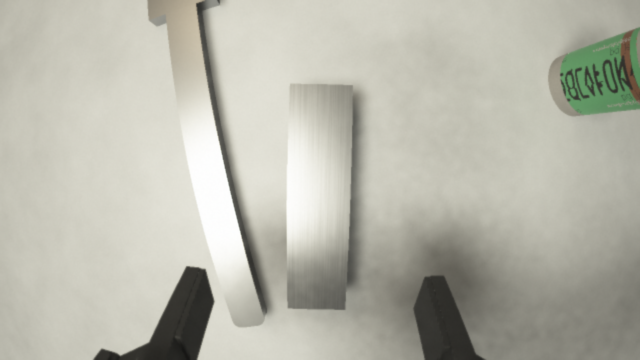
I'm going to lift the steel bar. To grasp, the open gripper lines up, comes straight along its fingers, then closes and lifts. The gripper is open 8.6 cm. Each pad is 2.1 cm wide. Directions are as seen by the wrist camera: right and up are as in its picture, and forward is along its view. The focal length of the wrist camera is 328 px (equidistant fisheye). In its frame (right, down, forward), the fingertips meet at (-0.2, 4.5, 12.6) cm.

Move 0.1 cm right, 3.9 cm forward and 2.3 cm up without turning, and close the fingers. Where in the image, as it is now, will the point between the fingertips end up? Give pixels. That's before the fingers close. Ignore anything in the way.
(318, 222)

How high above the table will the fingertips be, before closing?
3.8 cm

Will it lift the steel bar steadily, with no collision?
No.

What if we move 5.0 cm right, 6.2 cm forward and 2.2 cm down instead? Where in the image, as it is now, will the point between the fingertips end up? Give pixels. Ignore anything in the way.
(398, 290)

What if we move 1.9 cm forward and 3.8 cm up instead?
(314, 196)

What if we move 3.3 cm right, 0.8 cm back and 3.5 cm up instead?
(402, 207)

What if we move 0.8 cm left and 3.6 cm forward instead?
(300, 269)

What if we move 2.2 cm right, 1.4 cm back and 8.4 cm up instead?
(373, 71)
